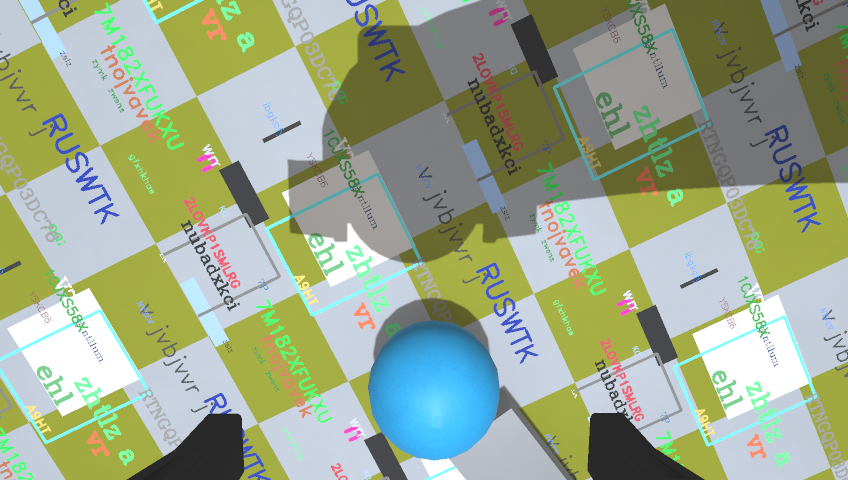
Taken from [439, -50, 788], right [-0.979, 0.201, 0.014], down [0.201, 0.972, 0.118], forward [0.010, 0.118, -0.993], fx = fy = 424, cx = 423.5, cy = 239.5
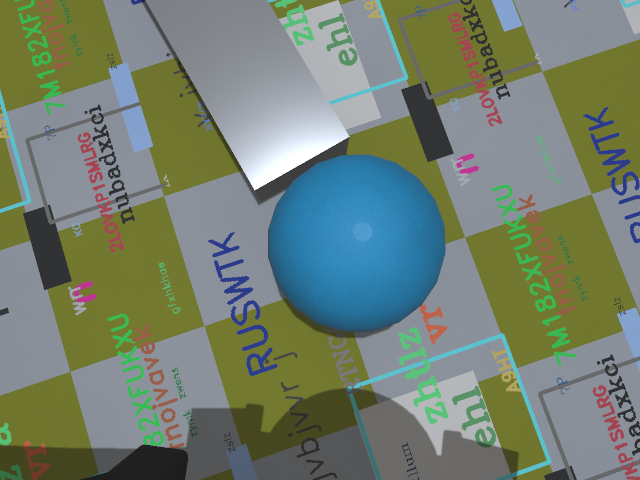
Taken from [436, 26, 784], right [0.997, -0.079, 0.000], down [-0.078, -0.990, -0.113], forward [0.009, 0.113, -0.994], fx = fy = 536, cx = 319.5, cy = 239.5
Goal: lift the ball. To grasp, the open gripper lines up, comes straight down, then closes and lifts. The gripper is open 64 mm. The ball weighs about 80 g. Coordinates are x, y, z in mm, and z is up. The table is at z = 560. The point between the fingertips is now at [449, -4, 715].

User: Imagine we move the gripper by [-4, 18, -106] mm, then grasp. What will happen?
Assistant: A finger catches its edge, and pushes it aside.

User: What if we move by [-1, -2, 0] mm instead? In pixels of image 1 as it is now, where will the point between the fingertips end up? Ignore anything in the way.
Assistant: [422, 431]

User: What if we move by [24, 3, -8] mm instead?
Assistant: [307, 456]

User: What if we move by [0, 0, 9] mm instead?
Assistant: [416, 474]

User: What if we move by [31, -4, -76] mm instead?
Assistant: [331, 324]

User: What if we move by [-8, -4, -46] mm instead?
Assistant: [443, 332]
